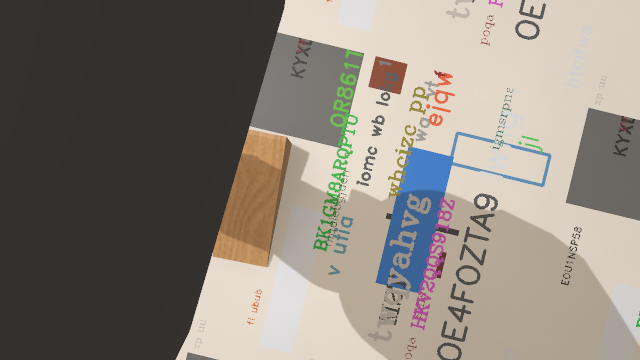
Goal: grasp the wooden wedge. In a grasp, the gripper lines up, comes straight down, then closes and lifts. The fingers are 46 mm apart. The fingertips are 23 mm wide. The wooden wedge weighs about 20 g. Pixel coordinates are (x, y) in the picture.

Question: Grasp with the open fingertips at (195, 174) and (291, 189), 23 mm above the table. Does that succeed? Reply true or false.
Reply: true
